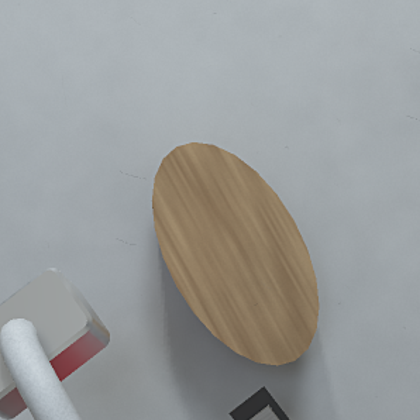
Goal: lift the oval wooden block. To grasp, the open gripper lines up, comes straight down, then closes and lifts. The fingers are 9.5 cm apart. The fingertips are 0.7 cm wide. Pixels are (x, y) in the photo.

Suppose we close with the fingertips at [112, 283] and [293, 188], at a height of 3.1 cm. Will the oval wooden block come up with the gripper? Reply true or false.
true
